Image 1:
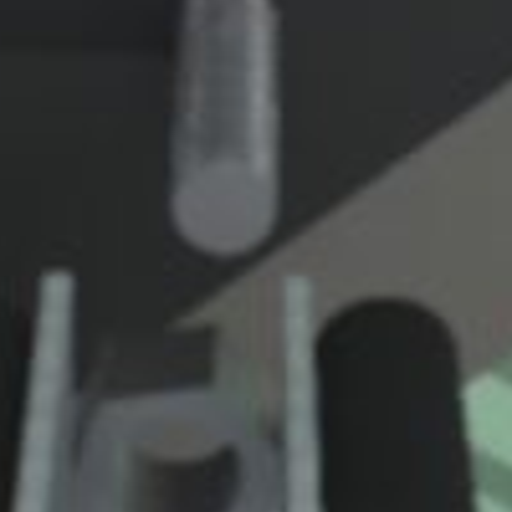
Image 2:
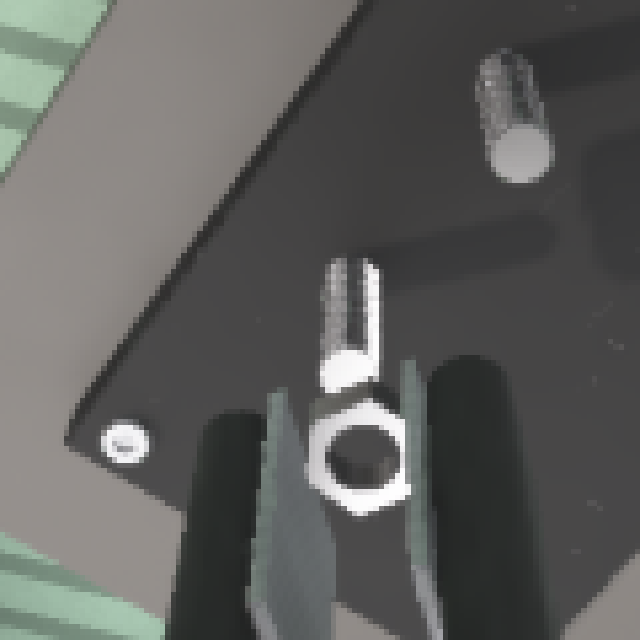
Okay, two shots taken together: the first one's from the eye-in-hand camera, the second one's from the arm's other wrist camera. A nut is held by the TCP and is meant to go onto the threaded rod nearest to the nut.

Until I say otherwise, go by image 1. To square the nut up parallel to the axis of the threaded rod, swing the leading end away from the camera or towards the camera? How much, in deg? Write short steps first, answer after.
If it were straight, the nut would be seen about 35° from end-on
It's seen about 39° from end-on
Its tail end leans 39 - 35 = 4° away from the camera, so its leading end points towards the camera
Final answer: 4° away

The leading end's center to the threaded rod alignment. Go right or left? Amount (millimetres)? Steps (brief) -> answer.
Leading end at (178, 406), threaded rod at (224, 209)
Gap along the axis ≈ 15.2 mm
Pushed straight on, it lands at (185, 237)
Its miss has a component of 38.1 px left
Scale that way ≈ 17.86 px/mm
Offset = 38.1 / 17.86 = 2.1 mm
Final answer: 2.1 mm right

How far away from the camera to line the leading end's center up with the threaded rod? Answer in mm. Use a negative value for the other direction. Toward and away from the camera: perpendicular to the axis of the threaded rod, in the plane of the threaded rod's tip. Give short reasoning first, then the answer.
Image 1: leading end at (178, 406), threaded rod at (224, 209)
Image 2: leading end at (365, 431), threaded rod at (348, 374)
Let g be the gap along the axis, d the offset away from image 1's camera, and s the offset to the right in image 1
s ≈ -2.1 mm
In image 1 it looks 9.6 mm out along the axis: 0.53 g + 0.85 d + 0.01 s = 9.6
In image 2 it looks 5.0 mm out along the axis: 0.47 g - 0.85 d + 0.23 s = 5.0
Solving: g = 15.1 mm, d = 1.9 mm
Final answer: -1.9
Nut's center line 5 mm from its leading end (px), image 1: (176, 474)
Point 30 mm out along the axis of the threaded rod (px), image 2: (345, 547)
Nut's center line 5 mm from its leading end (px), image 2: (364, 457)
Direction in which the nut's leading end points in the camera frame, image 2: [0.01, -0.43, 0.90]
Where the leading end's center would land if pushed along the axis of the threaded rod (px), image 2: (365, 353)

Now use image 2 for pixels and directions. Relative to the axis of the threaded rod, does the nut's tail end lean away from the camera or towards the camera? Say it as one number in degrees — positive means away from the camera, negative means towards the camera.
-3

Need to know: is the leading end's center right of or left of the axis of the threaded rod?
Right
